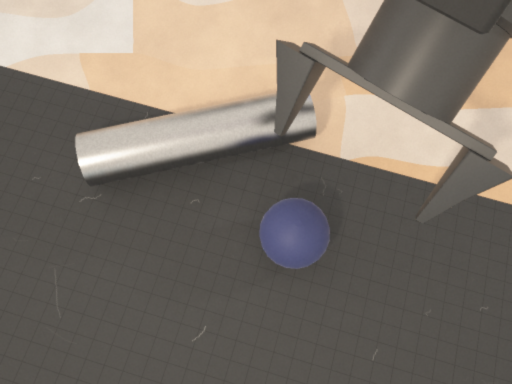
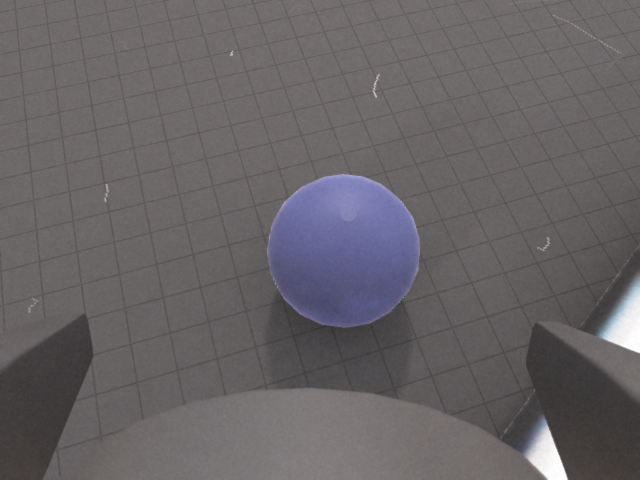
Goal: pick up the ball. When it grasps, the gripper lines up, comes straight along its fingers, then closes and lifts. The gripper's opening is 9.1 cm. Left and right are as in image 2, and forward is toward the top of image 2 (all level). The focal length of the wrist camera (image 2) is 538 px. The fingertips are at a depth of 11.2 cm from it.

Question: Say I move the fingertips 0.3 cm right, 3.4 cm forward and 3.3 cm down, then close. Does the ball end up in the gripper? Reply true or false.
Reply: true
